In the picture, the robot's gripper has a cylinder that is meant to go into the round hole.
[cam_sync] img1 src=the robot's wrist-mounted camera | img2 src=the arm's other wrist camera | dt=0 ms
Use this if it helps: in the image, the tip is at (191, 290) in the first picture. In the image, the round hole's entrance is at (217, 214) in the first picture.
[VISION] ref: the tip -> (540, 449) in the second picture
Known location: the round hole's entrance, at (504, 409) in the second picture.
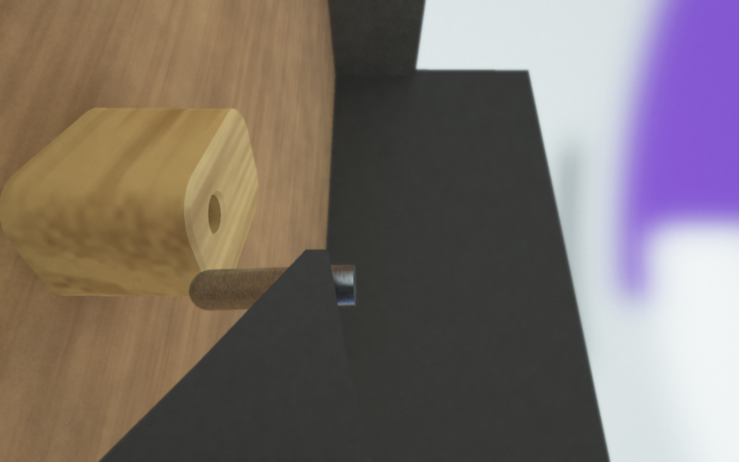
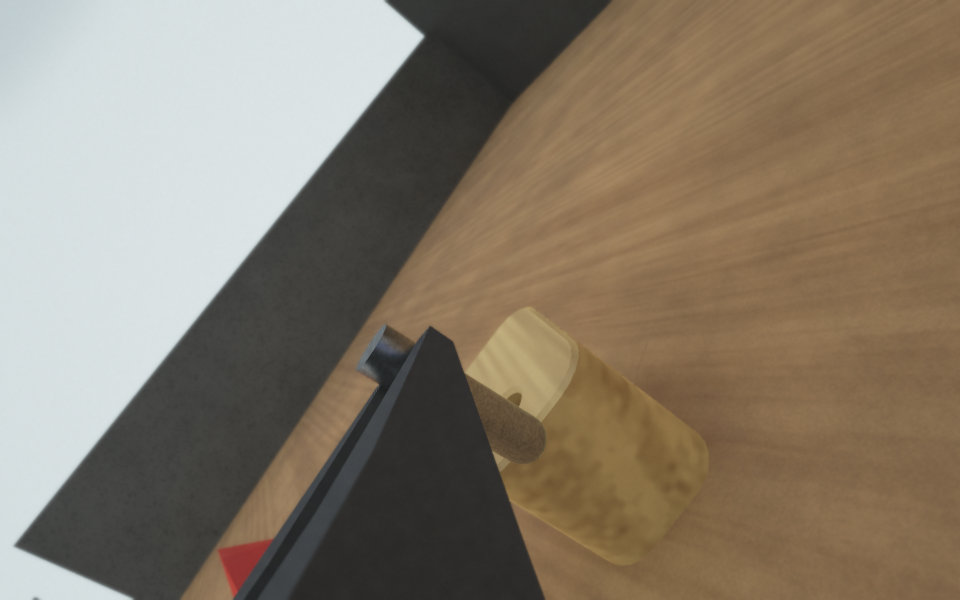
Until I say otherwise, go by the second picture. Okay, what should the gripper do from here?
Swing the cylinder's tail end 2 degrees up in the image, pivoting on its tip. Shift the cylinder 0.25 cm up in the image and 2.17 cm farther from the camera. Then slide it straight in.
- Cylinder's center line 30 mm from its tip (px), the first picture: (336, 285)
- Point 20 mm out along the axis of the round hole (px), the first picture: (300, 214)
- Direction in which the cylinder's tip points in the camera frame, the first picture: [-1.00, 0.03, 0.02]
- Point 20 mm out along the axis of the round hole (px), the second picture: (427, 357)
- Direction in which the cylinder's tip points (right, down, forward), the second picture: [0.80, 0.54, 0.25]
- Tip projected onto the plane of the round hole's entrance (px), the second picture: (541, 450)
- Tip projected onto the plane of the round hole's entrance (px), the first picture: (190, 290)
